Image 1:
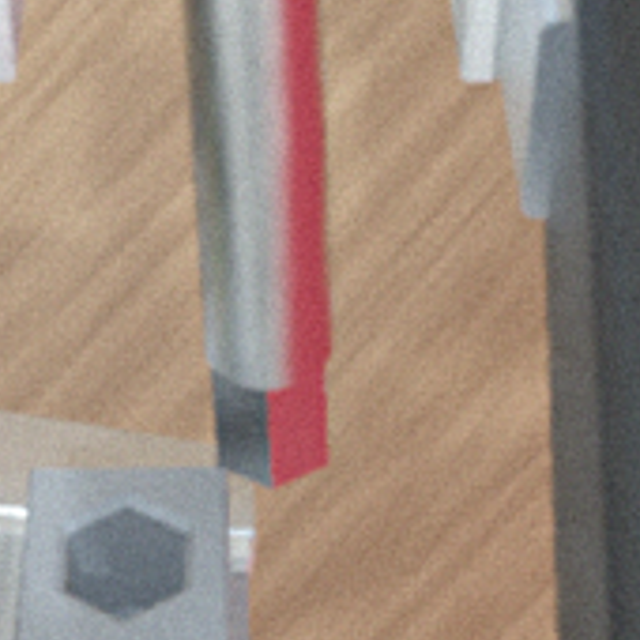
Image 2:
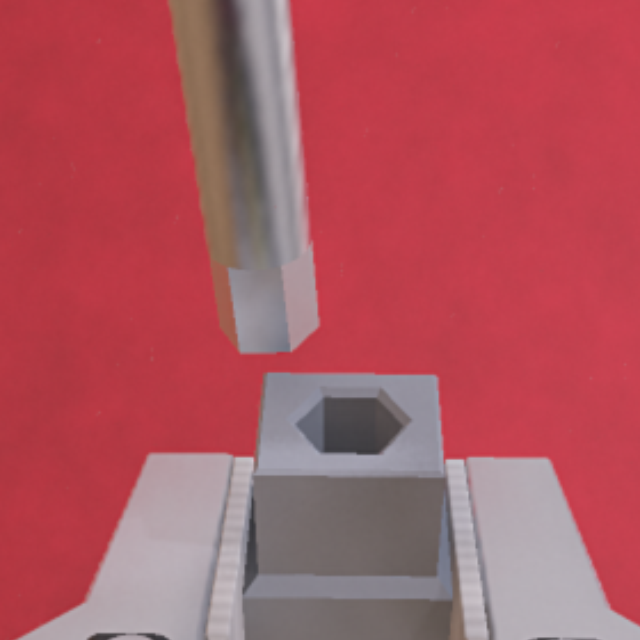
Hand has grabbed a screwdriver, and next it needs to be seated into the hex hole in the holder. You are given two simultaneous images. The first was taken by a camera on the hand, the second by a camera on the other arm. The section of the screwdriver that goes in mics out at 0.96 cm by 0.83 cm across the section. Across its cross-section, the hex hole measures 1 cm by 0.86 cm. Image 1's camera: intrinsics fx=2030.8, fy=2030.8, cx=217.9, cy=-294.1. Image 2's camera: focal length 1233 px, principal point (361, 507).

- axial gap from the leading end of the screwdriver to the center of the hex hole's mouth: 2 mm
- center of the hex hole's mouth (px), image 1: (125, 555)
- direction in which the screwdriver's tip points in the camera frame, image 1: [0.05, 0.91, 0.40]
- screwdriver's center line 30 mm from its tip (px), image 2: (232, 22)
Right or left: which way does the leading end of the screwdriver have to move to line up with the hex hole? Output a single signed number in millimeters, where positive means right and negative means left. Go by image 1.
-11
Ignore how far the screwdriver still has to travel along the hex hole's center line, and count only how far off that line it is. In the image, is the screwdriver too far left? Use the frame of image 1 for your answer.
No
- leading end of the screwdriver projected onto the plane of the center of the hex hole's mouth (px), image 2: (270, 350)
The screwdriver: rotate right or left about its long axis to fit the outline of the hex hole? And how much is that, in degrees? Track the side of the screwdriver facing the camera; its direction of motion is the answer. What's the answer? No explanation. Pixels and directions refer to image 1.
right, 2.4 deg
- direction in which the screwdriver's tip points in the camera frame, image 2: [0.05, 0.72, 0.69]
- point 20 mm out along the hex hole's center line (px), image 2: (352, 220)
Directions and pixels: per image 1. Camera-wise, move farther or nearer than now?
Nearer
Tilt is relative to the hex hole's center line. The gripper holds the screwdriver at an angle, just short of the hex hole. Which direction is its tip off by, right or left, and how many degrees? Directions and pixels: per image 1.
Right, 2.3 degrees
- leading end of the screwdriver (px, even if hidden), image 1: (273, 447)
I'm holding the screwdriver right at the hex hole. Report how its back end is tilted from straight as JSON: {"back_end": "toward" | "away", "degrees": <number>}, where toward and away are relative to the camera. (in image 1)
{"back_end": "away", "degrees": 3.8}
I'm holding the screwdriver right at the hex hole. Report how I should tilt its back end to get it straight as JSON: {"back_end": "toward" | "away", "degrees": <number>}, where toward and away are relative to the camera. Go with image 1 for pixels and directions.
{"back_end": "toward", "degrees": 3.8}
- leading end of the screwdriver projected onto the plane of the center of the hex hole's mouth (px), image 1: (273, 468)
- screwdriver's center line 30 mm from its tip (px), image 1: (257, 115)
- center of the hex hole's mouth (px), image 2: (349, 419)
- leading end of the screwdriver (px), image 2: (270, 331)
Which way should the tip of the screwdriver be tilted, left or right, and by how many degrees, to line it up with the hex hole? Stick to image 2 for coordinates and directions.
Left, 3.8 degrees
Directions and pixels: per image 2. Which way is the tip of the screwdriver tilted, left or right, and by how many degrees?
Right, 3.8 degrees
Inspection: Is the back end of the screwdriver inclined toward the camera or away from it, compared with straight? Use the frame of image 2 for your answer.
The back end is inclined 2.2° toward the camera.
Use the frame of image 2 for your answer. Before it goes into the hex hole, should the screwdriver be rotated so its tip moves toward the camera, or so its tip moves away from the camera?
It should be rotated so its tip moves toward the camera.
